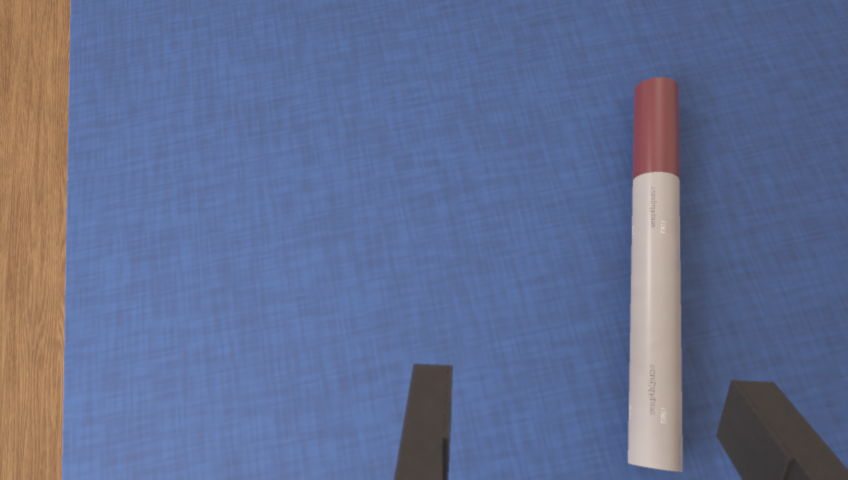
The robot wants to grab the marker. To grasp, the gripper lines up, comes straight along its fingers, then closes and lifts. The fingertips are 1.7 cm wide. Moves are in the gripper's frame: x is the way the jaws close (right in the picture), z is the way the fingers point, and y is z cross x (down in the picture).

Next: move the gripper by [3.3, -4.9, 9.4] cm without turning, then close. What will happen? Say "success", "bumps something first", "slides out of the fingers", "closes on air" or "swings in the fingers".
success

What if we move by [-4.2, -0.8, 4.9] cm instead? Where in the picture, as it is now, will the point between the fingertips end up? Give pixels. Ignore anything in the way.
[432, 280]

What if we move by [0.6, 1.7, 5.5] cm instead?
[566, 338]

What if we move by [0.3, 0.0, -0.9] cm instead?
[603, 424]

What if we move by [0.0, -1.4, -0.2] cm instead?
[593, 360]

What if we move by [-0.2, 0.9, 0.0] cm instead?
[571, 428]

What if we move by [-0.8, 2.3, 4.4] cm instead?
[529, 369]
